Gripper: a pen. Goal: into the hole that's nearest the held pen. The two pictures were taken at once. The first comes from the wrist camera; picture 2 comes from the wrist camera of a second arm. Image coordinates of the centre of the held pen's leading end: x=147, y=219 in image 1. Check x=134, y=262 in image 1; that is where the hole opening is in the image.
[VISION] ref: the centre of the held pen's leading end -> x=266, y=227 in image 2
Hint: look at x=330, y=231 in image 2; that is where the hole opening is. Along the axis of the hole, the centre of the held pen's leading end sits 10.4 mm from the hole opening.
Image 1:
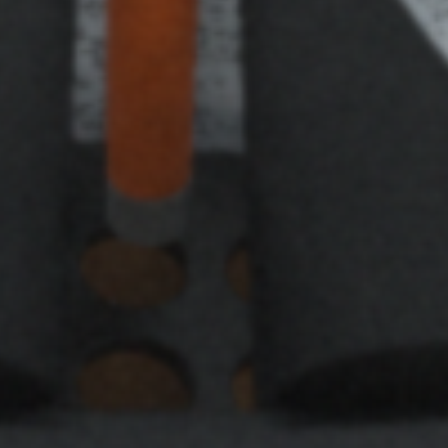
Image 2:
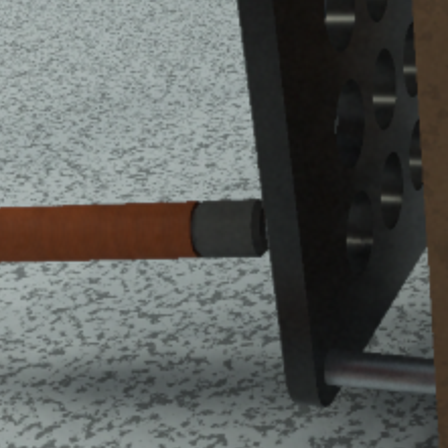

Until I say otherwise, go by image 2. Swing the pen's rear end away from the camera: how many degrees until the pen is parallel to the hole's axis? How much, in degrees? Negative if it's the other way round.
+6

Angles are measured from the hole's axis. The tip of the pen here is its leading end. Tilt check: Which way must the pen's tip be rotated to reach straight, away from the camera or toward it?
The tip must be rotated 6° toward the camera.

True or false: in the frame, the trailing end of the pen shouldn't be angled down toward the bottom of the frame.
True

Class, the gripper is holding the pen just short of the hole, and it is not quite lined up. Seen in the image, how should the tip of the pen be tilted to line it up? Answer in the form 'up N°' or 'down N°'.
down 5°

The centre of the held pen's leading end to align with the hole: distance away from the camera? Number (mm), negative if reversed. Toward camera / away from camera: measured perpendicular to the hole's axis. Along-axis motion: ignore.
0
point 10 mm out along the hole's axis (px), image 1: x=147, y=220
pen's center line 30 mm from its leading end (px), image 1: x=151, y=61
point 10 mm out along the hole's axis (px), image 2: x=268, y=228
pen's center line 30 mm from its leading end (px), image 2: x=81, y=232
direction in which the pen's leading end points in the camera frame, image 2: [0.98, -0.02, -0.18]
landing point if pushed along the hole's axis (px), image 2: x=330, y=231
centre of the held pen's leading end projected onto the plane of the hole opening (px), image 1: x=134, y=262

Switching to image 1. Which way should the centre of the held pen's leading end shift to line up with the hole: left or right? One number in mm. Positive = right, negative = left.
0
